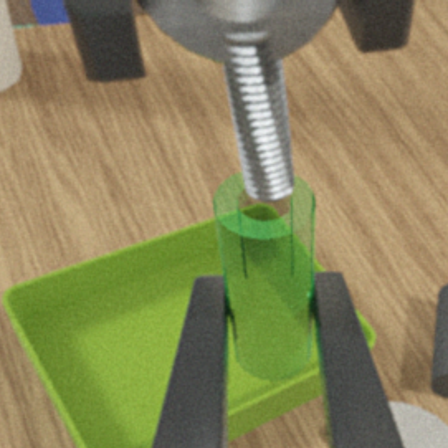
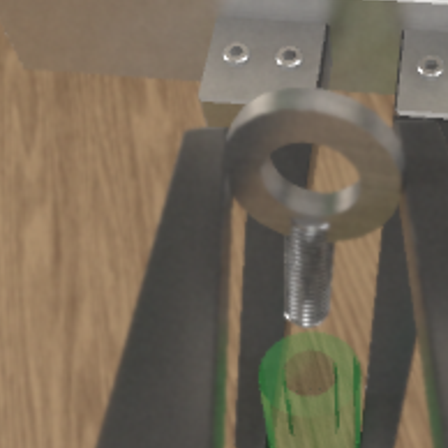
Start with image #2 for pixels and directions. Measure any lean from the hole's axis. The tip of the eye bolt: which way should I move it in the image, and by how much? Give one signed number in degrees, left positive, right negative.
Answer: -4°
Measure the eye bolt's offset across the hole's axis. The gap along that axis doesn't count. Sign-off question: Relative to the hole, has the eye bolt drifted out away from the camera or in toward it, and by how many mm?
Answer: Out away from the camera, 4.3 mm
